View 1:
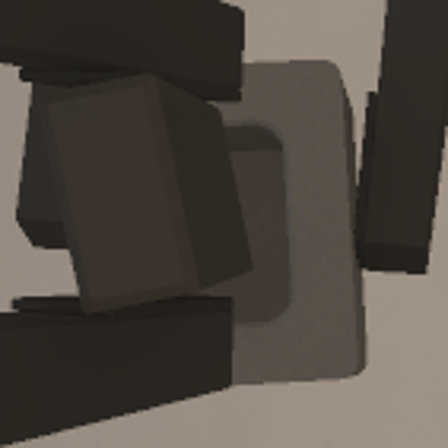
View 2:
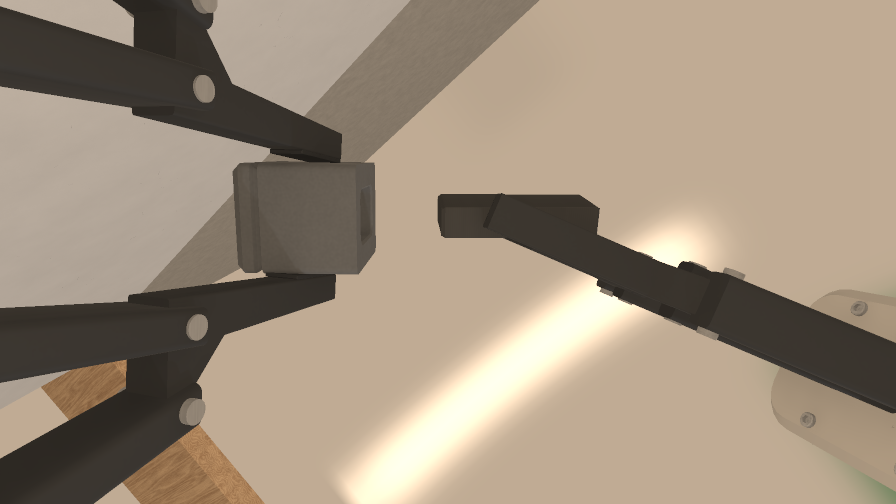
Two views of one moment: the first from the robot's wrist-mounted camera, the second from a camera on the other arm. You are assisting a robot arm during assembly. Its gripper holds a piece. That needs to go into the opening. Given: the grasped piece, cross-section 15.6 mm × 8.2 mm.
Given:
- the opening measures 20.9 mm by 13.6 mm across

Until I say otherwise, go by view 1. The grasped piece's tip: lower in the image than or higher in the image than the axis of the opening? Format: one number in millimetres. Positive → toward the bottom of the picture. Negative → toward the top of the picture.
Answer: -1
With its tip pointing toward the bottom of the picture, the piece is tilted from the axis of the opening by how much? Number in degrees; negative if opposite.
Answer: -5
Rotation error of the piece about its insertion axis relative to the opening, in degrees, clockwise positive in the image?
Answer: -8
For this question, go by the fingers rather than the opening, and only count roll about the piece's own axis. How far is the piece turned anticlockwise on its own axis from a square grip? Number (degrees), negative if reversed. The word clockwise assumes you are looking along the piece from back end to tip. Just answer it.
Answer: 14
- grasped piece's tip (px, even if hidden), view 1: [194, 197]
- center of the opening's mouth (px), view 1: [221, 224]
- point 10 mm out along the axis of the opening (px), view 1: [209, 216]
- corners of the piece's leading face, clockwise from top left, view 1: [138, 128], [216, 113], [249, 266], [172, 281]
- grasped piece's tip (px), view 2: [439, 215]
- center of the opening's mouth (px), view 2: [367, 213]
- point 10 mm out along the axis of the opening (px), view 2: [404, 214]
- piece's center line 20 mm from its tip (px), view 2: [513, 215]
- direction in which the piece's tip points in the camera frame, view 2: [-1.00, 0.01, -0.09]
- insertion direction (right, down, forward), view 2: [-1.00, -0.01, 0.00]
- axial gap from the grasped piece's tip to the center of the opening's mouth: 19 mm
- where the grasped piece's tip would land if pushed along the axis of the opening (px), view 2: [366, 214]
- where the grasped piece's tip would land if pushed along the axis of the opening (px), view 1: [220, 215]
